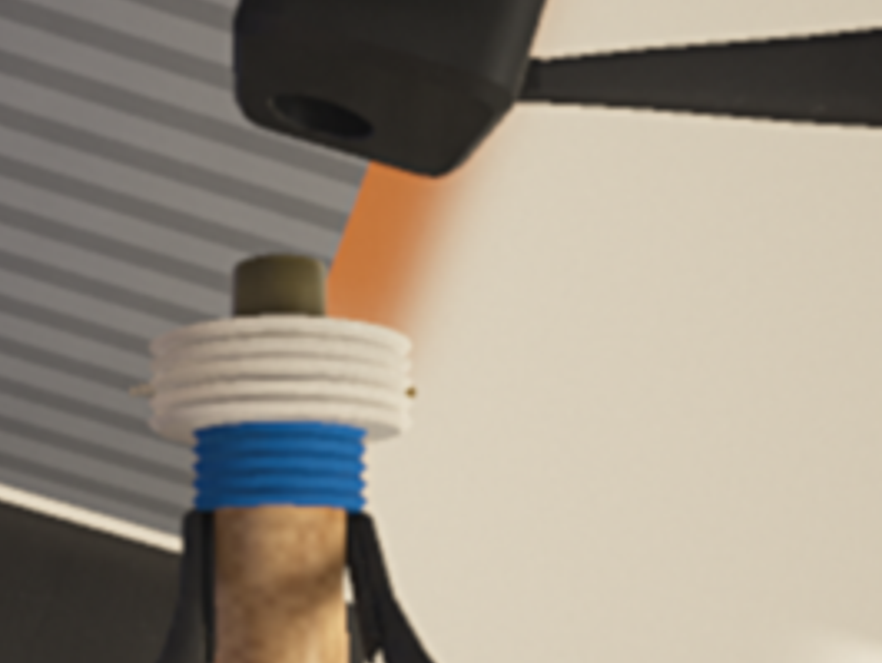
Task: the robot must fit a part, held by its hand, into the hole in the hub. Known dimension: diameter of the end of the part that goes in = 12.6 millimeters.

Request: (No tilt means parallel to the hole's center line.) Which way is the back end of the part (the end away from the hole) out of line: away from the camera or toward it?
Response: Toward it

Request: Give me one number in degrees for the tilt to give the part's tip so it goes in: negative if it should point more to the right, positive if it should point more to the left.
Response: -17°

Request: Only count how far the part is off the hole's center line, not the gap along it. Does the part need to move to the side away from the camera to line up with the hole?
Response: No

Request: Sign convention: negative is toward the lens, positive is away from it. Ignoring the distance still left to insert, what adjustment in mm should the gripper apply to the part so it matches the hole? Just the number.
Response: -8.7

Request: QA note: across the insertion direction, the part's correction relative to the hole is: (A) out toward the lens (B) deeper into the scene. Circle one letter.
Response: A
